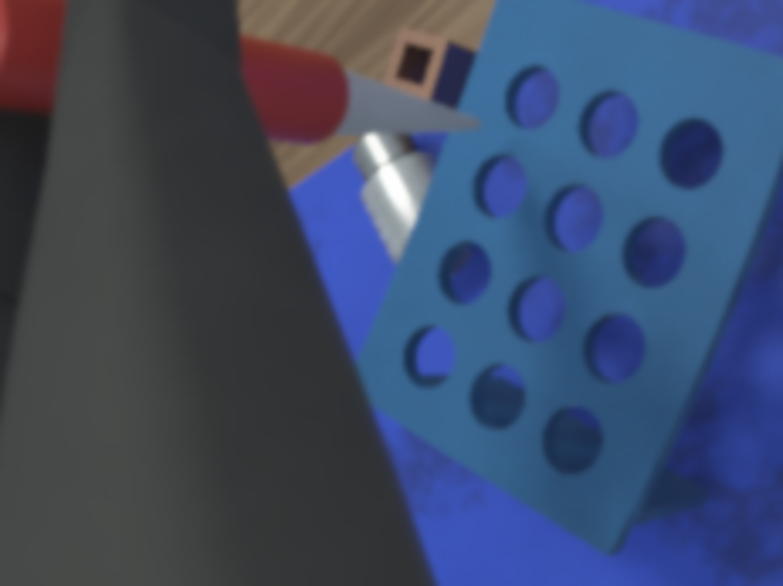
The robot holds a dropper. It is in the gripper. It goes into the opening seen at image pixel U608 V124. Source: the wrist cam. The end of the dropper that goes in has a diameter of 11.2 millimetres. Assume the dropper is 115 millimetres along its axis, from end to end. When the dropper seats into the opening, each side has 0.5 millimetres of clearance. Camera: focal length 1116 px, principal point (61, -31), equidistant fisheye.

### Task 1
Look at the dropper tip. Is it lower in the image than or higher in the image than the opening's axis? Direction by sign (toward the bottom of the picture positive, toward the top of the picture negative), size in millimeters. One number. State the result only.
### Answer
+7.9
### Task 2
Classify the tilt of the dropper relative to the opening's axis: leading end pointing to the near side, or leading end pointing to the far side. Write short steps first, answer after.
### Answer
If it were straight, the dropper would be seen about 35° from end-on
It's seen about 28° from end-on
Its back end leans 35 - 28 = 7° to the near side, so its leading end points to the far side
Answer: far side
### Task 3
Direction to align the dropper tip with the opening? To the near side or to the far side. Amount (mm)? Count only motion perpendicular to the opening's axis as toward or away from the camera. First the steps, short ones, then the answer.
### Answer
Leading end at (475, 124), opening at (608, 124)
Gap along the axis ≈ 9.4 mm
Pushed straight in, it lands at (502, 132)
Its miss has a component of 97.1 px to the far side
Scale that way ≈ 4.55 px/mm
Offset = 97.1 / 4.55 = 21.3 mm
Answer: 21.3 mm to the near side
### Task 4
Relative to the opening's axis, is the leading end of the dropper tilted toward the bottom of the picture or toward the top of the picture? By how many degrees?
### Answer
4 deg up
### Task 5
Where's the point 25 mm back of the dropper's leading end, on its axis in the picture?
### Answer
(406, 113)
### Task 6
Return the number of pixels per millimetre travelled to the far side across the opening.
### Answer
4.8
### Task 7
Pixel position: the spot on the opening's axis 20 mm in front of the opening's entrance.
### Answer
(555, 103)
